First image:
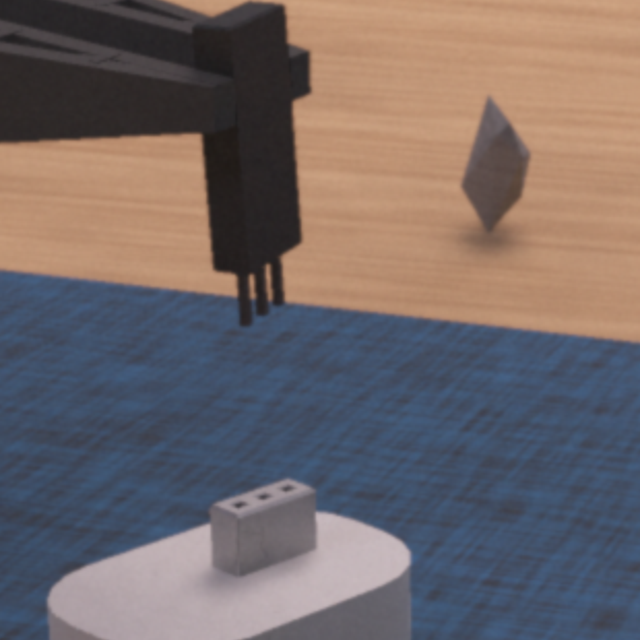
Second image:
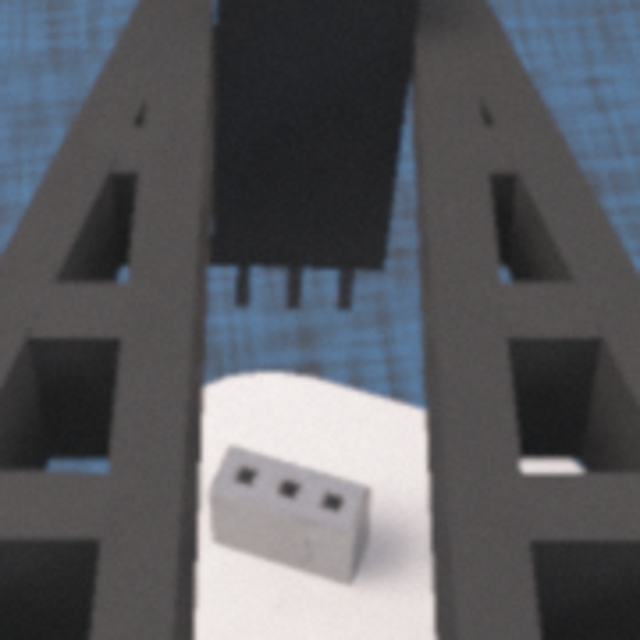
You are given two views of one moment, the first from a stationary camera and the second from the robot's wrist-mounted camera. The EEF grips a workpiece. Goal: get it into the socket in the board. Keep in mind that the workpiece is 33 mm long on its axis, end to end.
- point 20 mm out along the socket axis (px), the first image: (258, 326)
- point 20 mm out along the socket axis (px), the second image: (286, 328)
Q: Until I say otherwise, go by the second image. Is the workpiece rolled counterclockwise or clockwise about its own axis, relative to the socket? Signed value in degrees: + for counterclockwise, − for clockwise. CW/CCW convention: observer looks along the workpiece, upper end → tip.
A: +19
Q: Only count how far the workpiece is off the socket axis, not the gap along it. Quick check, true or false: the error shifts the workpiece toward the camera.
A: False
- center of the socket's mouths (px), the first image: (263, 496)
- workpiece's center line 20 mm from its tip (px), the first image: (249, 137)
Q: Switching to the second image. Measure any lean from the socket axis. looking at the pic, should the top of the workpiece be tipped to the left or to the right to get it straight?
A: left
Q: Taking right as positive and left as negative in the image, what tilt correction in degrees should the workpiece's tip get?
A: 3°
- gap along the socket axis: 22 mm
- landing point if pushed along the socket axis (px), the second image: (295, 477)
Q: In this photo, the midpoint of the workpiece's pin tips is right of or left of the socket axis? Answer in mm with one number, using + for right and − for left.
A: 0
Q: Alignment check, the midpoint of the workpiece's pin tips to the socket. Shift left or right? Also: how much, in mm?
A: 0 mm
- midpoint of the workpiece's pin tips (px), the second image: (292, 303)
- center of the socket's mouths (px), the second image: (289, 487)
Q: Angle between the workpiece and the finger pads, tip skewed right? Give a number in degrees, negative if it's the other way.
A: -3
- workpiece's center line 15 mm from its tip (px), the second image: (303, 160)
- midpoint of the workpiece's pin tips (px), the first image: (262, 314)
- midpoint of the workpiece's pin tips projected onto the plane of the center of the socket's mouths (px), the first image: (268, 498)
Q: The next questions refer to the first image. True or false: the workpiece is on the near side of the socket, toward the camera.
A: True
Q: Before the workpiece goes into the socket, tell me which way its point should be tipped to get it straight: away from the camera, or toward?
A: Toward
